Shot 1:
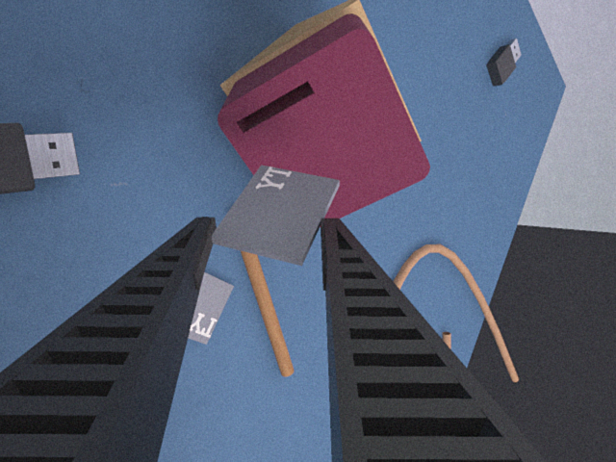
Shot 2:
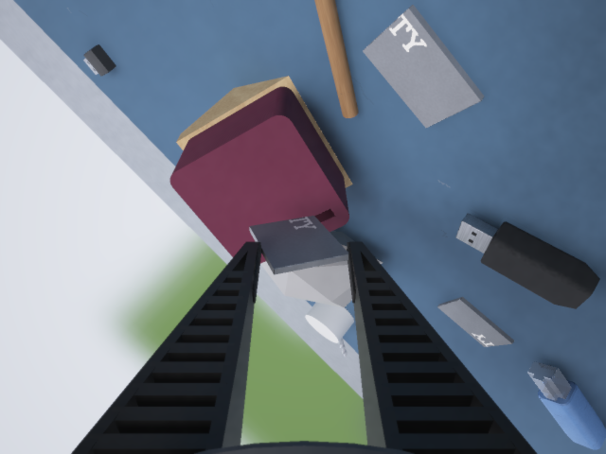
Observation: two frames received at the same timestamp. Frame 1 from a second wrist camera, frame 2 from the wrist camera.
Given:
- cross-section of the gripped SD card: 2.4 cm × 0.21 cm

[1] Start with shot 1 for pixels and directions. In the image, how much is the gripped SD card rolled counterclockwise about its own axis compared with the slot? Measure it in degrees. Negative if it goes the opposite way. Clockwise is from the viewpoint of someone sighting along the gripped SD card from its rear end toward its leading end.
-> -30
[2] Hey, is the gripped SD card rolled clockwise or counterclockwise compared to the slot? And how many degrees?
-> Clockwise, 30°
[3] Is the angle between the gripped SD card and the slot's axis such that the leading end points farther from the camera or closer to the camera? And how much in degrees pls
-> Closer, 13°
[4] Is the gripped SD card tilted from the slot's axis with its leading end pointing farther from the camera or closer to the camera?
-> Closer
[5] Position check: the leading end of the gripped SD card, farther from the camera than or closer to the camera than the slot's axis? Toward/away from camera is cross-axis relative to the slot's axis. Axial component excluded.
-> Farther
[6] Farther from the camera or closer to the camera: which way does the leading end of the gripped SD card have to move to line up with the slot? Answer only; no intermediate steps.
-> Closer
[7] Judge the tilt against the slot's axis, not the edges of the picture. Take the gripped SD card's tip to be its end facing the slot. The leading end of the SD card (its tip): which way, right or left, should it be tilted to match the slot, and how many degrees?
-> Left, 17°
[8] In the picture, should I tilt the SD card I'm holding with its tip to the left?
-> Yes
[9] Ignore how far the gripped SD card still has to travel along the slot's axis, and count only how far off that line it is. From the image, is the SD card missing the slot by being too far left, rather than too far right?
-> No
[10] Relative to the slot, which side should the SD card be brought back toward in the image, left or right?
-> Left
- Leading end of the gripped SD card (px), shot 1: (299,174)
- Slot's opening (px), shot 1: (274,108)
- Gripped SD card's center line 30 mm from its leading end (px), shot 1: (258,246)
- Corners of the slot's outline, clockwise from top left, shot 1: (235,122), (307,81), (314,92), (243,133)
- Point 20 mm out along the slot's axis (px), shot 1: (269,132)
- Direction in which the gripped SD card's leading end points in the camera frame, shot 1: [0.33, -0.67, 0.67]
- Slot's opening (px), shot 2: (304,225)
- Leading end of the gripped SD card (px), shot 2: (282,223)
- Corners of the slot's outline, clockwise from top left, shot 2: (275,235), (330,208), (335,216), (280,241)
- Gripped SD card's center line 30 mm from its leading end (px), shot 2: (310,261)
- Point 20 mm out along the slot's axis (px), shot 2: (304,256)
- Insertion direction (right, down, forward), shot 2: [0.00, -0.58, 0.81]
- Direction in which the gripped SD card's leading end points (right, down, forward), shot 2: [-0.32, -0.39, 0.86]
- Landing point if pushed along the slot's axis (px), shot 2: (284,197)
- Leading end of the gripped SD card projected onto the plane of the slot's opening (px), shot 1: (300,150)
